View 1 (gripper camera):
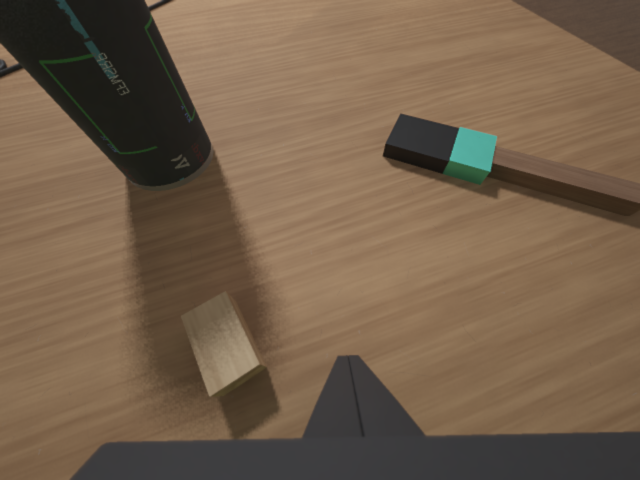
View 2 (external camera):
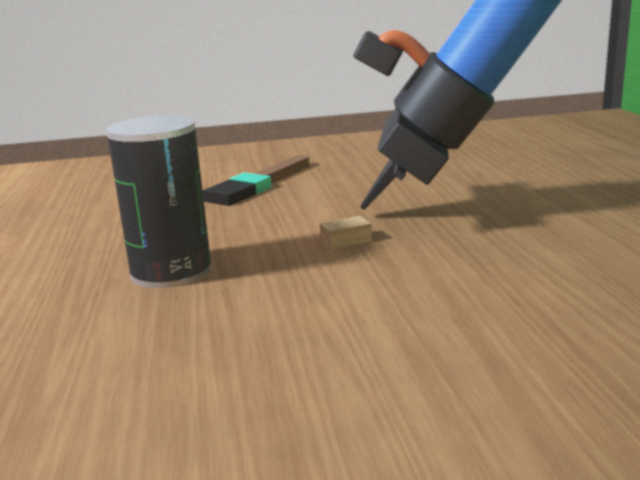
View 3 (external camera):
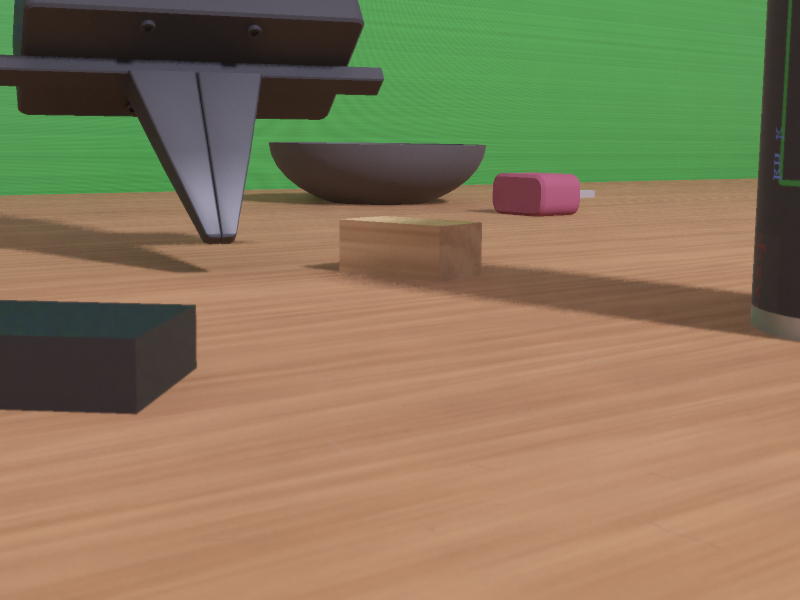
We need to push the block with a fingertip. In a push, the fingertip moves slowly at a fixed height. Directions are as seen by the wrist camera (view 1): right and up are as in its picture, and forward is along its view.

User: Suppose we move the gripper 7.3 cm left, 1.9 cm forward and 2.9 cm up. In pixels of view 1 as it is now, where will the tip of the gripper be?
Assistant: (204, 287)

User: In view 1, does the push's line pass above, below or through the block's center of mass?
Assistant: Above it

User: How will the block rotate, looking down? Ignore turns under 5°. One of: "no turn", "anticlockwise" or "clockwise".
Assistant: anticlockwise

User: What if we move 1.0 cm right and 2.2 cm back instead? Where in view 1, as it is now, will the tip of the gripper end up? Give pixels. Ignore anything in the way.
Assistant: (381, 386)

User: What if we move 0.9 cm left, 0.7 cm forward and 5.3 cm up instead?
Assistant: (328, 242)

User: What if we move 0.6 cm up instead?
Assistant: (347, 346)
